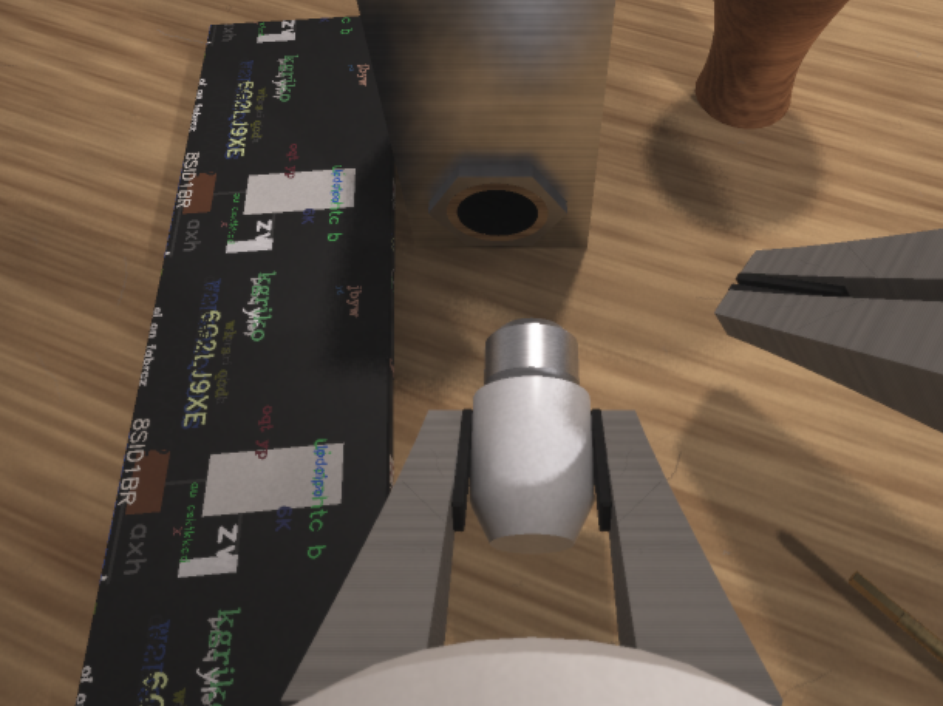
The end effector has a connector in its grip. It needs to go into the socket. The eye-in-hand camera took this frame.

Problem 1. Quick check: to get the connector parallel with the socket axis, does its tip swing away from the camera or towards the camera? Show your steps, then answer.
Tip at (531, 333)
30 mm back along its center line: (531, 487)
If it were straight, that would be at (531, 488)
The difference has a component of 1.2 px towards the camera
At about 1.54 px/mm, that's 1.2 / 1.54 = 0.8 mm
Its back end leans asin(0.8 / 30) = 2° that way, so its tip points away from the camera
Answer: Towards
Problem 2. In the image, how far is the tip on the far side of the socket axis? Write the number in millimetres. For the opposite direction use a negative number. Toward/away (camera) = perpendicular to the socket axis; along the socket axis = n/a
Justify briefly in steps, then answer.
Tip at (531, 333), socket at (497, 213)
Gap along the axis ≈ 34.7 mm
Pushed straight in, it lands at (531, 190)
Its miss has a component of 23.4 px towards the camera
Scale that way ≈ 2.57 px/mm
Offset = 23.4 / 2.57 = 9.1 mm
Answer: -9.1
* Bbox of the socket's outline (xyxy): [457, 189, 537, 235]
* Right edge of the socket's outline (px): (538, 214)
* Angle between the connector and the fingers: 28°
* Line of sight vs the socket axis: 55°
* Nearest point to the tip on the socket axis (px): (493, 352)
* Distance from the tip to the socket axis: 11.8 mm
